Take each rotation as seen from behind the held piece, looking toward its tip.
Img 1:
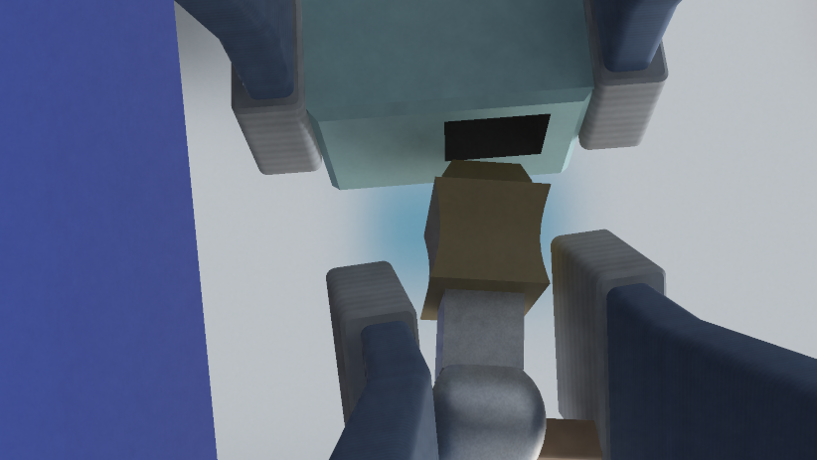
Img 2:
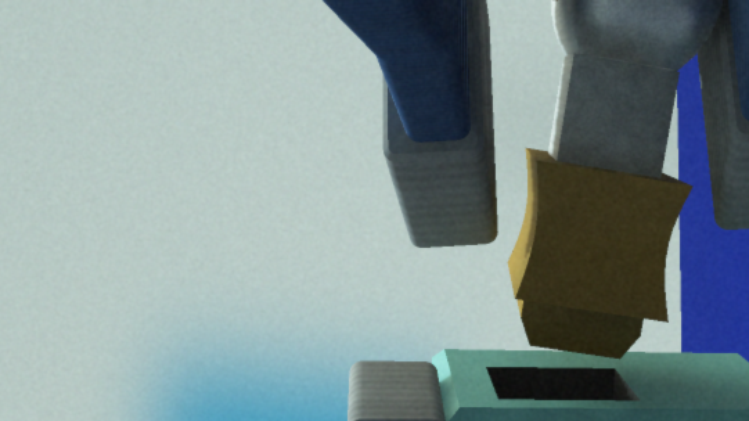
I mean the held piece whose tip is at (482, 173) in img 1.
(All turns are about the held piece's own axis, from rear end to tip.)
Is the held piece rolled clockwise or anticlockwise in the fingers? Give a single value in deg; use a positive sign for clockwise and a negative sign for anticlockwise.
-3.5
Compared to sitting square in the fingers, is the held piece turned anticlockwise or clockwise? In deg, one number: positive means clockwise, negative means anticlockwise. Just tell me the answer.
-3.5
